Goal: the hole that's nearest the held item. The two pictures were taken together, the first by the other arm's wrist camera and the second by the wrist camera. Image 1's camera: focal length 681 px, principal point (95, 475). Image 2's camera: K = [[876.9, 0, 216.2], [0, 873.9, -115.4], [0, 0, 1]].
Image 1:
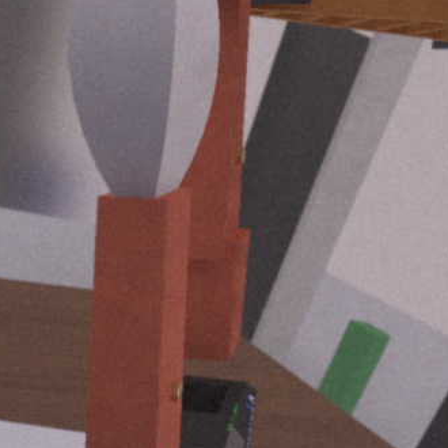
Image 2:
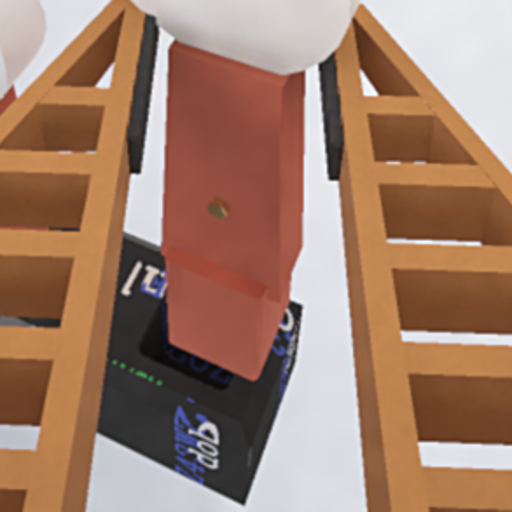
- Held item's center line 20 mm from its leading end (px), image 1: (204, 244)
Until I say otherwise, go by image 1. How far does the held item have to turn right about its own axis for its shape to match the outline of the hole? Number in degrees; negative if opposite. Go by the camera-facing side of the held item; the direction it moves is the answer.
1
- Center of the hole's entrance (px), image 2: (200, 327)
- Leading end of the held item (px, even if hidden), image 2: (230, 321)
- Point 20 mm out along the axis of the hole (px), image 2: (201, 259)
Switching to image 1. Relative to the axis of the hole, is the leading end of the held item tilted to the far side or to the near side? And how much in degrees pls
1° to the far side
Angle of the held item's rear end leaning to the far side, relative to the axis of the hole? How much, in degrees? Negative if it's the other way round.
-1
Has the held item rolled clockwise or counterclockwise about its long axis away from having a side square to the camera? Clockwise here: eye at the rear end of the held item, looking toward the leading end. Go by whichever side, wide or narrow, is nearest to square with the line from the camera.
Clockwise
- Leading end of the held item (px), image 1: (197, 347)
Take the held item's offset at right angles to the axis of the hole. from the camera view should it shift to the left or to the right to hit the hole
to the left
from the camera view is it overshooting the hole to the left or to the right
to the right
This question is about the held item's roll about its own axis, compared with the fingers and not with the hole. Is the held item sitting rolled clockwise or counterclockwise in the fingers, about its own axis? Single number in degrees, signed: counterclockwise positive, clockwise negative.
-22
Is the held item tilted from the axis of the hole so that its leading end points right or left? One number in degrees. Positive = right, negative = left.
1
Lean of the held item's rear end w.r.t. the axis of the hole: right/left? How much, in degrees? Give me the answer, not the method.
1° left
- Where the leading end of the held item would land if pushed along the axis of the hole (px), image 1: (194, 385)
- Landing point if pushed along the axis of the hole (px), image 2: (229, 347)
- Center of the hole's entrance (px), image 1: (183, 394)
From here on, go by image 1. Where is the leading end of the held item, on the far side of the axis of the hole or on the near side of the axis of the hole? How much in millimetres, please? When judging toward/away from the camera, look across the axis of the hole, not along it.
5.5 mm to the far side
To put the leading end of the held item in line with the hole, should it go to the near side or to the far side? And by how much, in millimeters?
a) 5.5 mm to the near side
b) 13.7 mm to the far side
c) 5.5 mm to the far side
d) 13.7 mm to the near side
a
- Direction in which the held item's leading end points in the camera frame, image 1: [0.01, 0.88, 0.48]
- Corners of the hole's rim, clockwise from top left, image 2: (178, 269), (261, 304), (225, 392), (136, 351)
